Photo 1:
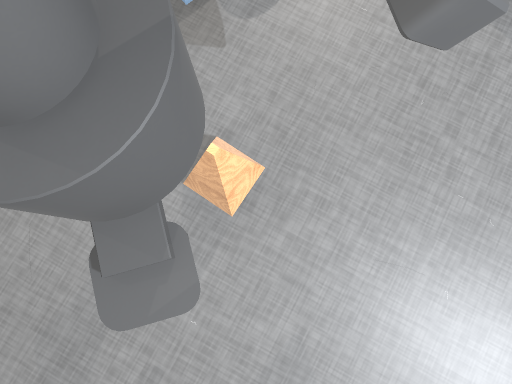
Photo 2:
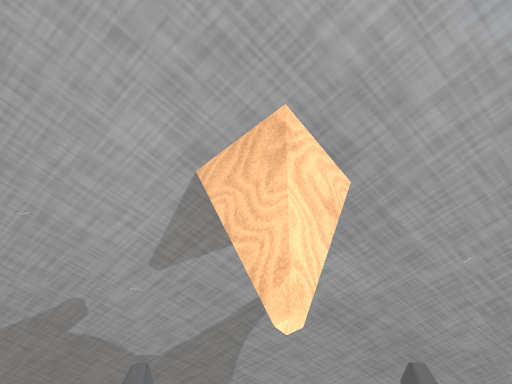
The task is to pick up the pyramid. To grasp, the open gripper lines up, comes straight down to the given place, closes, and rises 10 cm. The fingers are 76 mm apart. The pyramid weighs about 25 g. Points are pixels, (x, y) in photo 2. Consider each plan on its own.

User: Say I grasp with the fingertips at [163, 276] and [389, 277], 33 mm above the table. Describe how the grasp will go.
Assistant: It slips out as the fingers close.

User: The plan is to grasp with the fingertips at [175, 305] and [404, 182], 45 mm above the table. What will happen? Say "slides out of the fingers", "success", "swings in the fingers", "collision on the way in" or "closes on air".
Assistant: success

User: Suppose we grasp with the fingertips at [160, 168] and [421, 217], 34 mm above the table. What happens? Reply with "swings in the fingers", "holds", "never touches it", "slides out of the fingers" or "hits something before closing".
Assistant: slides out of the fingers

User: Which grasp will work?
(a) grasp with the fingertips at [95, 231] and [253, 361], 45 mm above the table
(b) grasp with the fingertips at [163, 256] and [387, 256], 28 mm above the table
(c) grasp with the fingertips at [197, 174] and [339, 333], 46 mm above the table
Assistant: (c)

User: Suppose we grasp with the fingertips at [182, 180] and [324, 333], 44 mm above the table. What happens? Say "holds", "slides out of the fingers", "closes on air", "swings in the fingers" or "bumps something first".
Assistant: holds

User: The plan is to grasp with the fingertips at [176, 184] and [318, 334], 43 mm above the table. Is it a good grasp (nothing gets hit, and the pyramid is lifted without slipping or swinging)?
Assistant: Yes.
